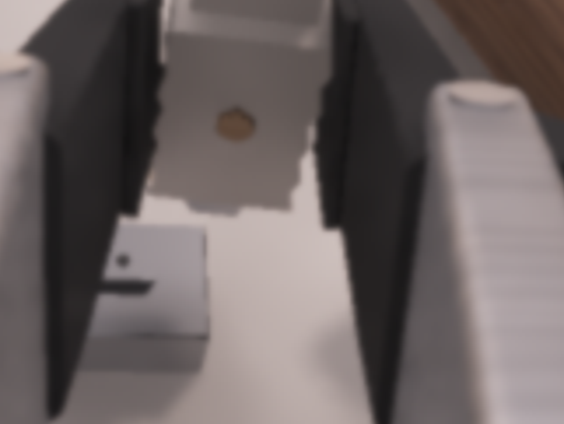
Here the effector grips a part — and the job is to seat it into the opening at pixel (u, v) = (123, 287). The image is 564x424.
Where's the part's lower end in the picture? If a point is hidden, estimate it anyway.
[213, 208]
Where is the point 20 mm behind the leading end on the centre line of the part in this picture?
[232, 108]
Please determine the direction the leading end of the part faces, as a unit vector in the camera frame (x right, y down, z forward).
[-0.15, 0.66, 0.73]
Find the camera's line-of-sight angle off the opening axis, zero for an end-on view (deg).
28
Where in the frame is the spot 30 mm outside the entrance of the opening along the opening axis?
[136, 165]
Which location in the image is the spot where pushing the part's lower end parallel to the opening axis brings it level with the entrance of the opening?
[200, 264]
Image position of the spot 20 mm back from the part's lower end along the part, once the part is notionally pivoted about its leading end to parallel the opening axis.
[234, 115]
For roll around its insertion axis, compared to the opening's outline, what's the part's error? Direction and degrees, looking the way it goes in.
Clockwise 6°
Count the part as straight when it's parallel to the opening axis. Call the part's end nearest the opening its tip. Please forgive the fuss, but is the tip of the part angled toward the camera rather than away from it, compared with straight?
Yes
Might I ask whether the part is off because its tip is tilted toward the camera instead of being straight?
Yes
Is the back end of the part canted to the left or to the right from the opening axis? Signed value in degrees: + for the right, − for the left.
-1
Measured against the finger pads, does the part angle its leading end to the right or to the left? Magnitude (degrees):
5 degrees left
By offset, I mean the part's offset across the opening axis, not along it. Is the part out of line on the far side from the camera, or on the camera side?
On the far side from the camera, 5.6 mm.
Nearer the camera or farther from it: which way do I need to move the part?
Nearer the camera.
